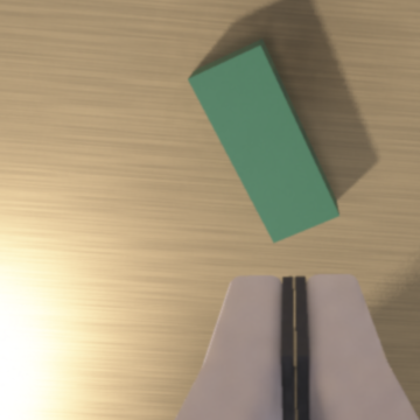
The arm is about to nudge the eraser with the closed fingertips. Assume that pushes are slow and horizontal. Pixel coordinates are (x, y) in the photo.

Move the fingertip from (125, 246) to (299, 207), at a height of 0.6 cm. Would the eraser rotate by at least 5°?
Yes.
